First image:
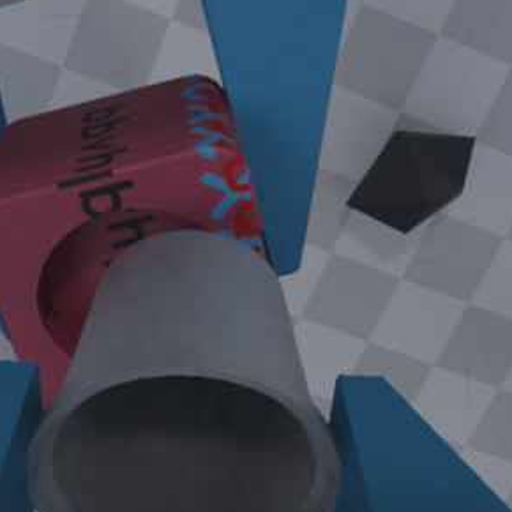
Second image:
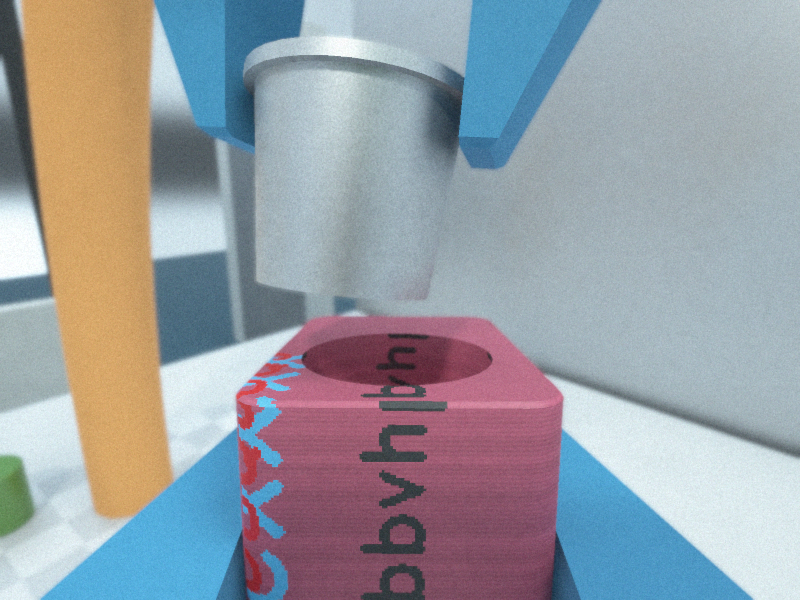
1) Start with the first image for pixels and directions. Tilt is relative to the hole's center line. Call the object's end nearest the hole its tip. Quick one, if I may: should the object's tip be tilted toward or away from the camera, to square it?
Away

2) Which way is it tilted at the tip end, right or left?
right

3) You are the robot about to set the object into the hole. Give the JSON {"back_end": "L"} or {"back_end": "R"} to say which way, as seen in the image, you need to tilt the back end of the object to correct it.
{"back_end": "R"}

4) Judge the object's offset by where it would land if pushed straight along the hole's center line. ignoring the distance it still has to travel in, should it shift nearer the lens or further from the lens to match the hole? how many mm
further from the lens, 5.6 mm

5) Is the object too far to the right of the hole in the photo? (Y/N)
Y

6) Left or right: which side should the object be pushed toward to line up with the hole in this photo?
left

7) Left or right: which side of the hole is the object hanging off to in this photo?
right
